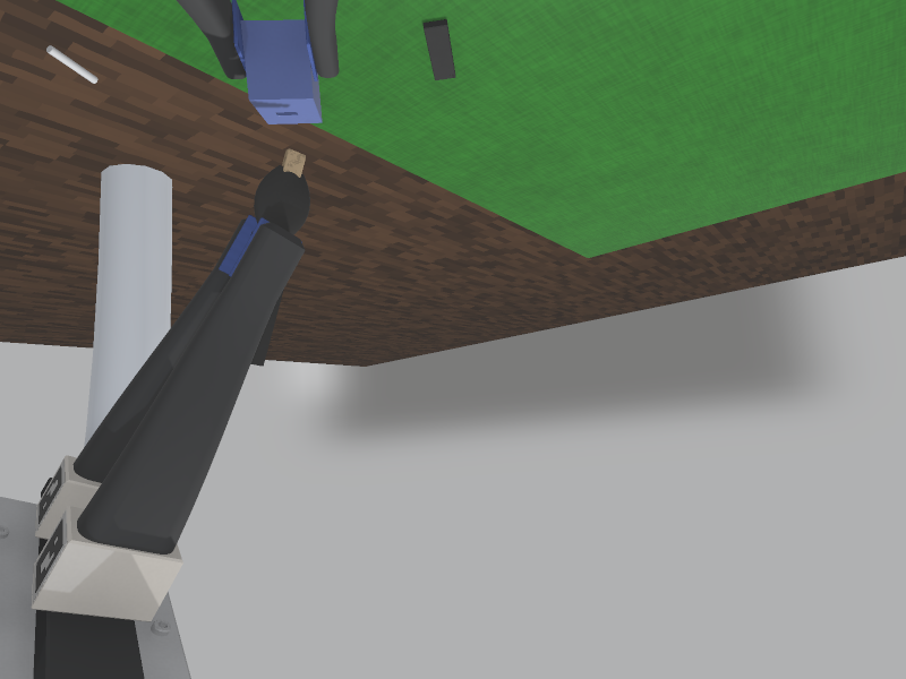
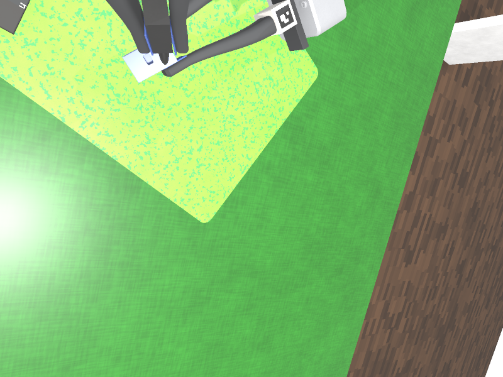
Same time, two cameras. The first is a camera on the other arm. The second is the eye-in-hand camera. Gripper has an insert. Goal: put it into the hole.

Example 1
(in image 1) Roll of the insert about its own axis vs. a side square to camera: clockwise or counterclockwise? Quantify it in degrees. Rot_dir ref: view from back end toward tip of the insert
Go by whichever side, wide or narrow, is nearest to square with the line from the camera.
Hard to tell from this view: somewhere between 24° clockwise and 4° counterclockwise. I'd look again from closer, or from another side.
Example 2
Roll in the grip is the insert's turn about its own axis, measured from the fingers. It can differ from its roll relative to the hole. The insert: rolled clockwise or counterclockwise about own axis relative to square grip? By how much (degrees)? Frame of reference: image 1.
Can't tell exactly from this view: probably between 14° clockwise and 14° counterclockwise. I'd look again from closer, or from another side.
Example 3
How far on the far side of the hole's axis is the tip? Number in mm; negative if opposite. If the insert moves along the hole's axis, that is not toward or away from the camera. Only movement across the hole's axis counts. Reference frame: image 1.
-9.5
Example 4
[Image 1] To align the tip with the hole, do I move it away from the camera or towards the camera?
Away
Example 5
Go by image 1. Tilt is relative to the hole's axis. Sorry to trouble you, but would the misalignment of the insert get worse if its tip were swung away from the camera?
Yes
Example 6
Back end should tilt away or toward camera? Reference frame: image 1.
away
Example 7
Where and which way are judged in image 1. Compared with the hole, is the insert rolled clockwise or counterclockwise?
Clockwise
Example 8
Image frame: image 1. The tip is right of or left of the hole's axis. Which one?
Right
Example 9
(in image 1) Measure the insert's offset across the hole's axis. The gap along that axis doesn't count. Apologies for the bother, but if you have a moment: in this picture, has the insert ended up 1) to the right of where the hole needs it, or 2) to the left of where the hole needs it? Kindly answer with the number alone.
1
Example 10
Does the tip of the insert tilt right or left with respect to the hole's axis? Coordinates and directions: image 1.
Right
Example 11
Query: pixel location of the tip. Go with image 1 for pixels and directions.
[296, 152]
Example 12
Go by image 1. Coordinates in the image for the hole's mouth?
[286, 113]
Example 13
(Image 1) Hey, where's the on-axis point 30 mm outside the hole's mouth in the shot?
[297, 219]
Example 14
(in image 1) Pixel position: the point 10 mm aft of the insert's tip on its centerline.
[287, 187]
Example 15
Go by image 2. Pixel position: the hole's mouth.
[148, 59]
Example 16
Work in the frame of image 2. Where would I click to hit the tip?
[164, 57]
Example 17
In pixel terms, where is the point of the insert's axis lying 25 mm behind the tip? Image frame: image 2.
[161, 42]
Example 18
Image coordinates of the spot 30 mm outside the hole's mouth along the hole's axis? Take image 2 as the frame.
[148, 63]
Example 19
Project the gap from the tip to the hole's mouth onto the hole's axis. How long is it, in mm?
12.5 mm
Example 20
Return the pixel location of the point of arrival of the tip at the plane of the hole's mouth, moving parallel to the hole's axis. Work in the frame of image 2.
[163, 56]
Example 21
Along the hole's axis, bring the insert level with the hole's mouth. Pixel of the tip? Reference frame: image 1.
[291, 105]
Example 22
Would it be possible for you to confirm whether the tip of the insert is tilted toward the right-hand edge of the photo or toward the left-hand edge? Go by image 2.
It is tilted toward the right-hand edge.
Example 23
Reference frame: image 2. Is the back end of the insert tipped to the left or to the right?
left
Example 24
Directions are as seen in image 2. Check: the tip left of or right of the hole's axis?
Right
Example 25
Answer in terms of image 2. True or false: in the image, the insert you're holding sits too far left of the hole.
False
